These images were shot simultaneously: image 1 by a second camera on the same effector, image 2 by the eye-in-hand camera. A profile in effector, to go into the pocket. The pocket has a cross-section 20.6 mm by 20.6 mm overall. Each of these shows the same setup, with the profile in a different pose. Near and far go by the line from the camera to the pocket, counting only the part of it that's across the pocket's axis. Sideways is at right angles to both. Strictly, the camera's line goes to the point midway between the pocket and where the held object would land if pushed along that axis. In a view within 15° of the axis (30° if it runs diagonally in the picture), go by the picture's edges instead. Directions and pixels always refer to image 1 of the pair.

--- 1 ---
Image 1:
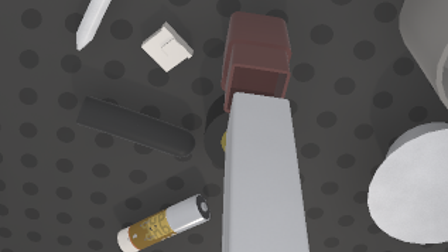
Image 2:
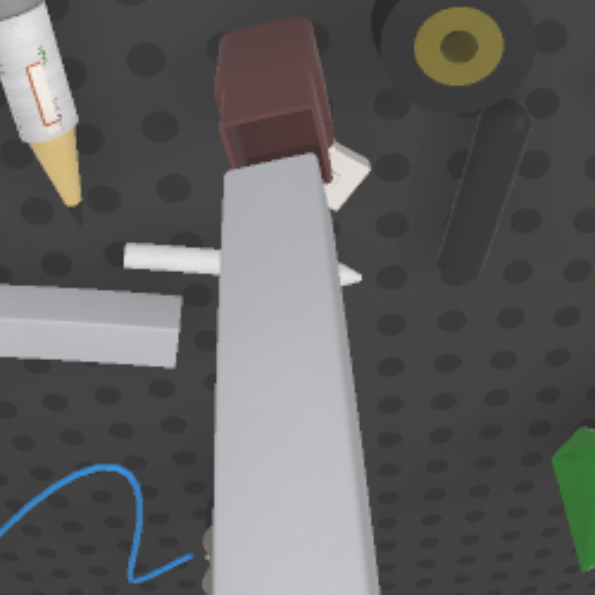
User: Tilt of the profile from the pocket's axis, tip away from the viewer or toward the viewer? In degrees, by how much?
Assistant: 0°
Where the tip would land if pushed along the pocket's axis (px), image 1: (256, 91)

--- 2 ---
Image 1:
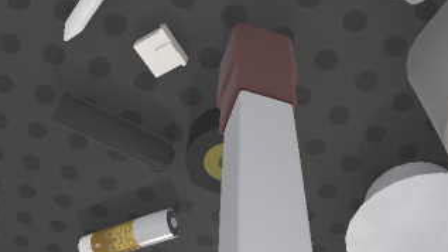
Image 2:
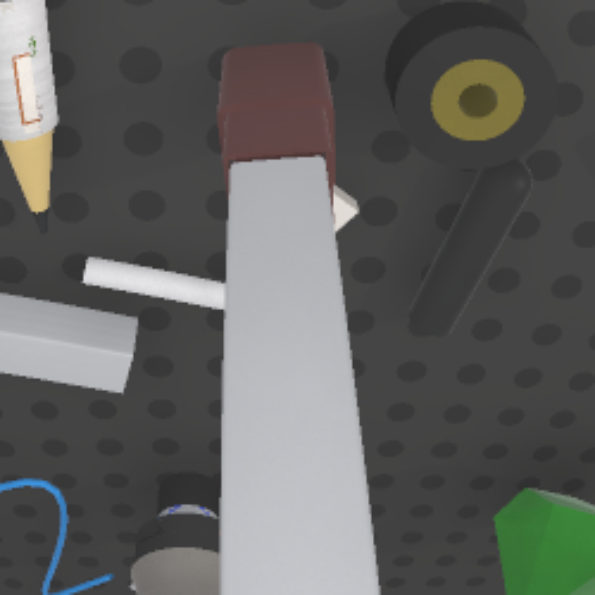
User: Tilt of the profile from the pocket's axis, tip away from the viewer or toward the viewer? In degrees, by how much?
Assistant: 0°
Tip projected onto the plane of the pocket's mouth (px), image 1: (257, 117)

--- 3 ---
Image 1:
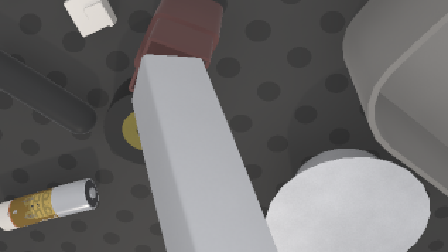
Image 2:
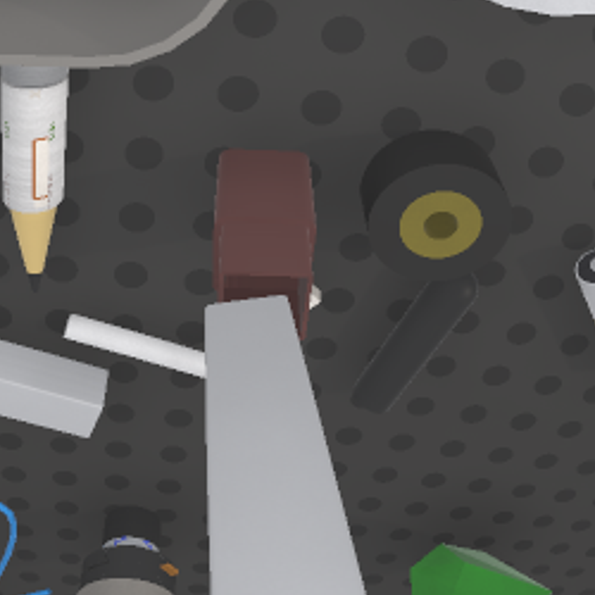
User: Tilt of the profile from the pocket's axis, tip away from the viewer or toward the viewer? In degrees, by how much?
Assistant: 5° toward
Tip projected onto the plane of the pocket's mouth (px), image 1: (170, 66)

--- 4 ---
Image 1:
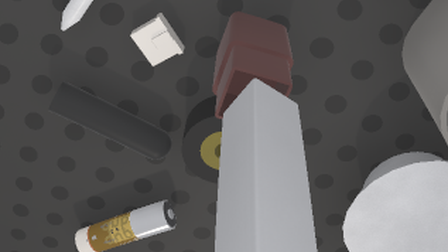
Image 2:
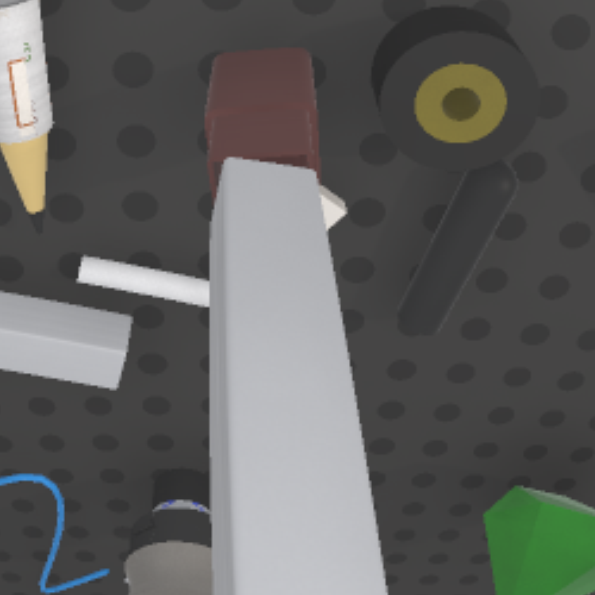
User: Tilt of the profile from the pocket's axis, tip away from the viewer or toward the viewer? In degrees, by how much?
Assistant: 2° toward
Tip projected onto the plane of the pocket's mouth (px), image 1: (259, 102)
